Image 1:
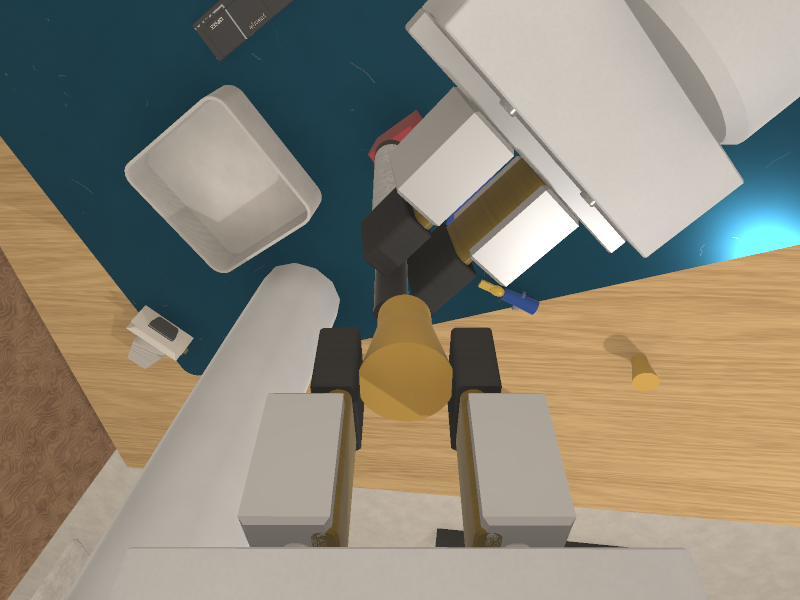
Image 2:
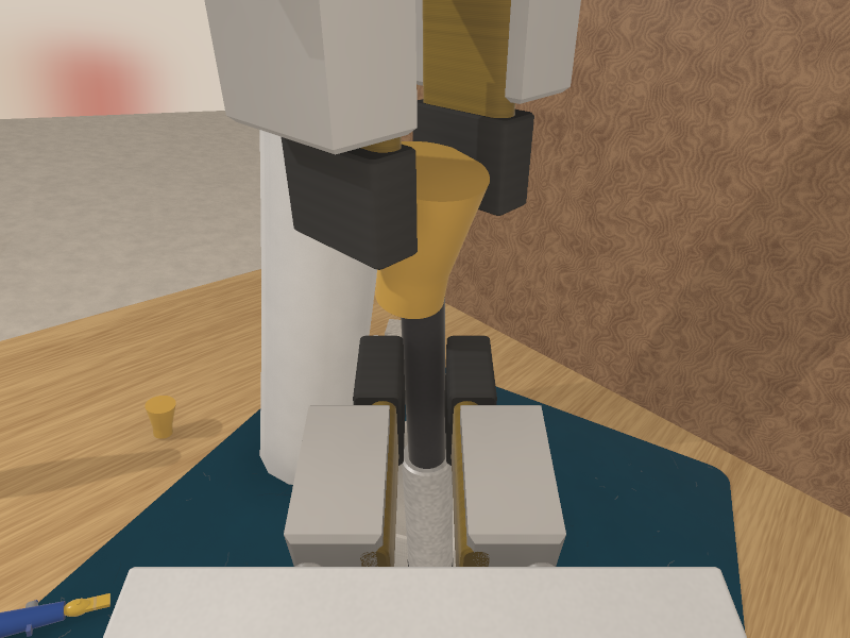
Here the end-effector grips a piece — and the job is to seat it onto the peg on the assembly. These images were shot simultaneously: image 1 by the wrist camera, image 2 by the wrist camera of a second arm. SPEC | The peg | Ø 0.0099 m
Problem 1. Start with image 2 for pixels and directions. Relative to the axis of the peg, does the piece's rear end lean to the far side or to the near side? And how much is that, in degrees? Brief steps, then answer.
If it were straight, the piece would be seen about 59° from end-on
It's seen about 51° from end-on
Its rear end leans 59 - 51 = 8° to the near side, so its leading end points to the far side
Answer: 8° to the near side
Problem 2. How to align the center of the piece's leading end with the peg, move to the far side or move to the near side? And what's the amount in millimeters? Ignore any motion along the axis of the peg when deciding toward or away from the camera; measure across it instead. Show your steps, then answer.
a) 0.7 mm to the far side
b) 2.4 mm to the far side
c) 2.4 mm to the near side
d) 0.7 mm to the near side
Image 2: leading end at (409, 297), peg at (422, 297)
Image 1: leading end at (404, 317), peg at (391, 313)
Let g be the gap along the axis, d the offset away from image 2's camera, and s the offset to the right in image 2
s ≈ -2.7 mm
In image 2 it looks 0.1 mm out along the axis: 0.86 g + 0.51 d + 0.01 s = 0.1
In image 1 it looks 3.6 mm across the axis (right is positive): -0.68 d - 0.74 s = 3.6
Solving: g = 1.5 mm, d = -2.4 mm
Answer: b
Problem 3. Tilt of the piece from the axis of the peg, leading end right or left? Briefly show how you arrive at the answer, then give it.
Leading end at (409, 297)
20 mm back along its center line: (421, 215)
If it were straight, that would be at (405, 208)
The difference has a component of 15.4 px right
At about 5.23 px/mm, that's 15.4 / 5.23 = 2.9 mm
Its rear end leans asin(2.9 / 20) = 8° that way, so its leading end points left
Answer: Left
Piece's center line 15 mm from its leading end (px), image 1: (405, 347)
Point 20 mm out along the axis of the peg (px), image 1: (391, 367)
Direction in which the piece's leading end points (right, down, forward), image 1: [0.00, -0.48, 0.88]
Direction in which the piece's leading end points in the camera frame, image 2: [-0.13, 0.74, 0.66]
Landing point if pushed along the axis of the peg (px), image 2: (409, 303)
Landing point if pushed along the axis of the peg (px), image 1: (404, 313)
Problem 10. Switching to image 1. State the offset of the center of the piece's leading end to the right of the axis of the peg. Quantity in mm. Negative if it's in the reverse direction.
3.6
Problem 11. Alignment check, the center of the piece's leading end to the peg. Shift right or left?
Left
